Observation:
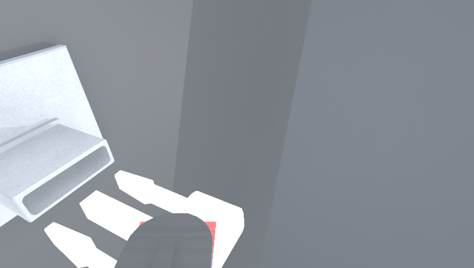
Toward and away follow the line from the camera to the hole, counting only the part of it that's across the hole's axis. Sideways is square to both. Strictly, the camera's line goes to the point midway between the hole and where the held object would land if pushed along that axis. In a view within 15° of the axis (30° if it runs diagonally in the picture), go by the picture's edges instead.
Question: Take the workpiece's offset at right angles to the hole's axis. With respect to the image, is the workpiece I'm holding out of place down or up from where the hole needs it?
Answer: down
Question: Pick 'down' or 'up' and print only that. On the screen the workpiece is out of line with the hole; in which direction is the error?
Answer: down
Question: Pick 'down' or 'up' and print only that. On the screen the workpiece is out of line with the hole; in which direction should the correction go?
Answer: up
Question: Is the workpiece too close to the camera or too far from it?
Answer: Too close
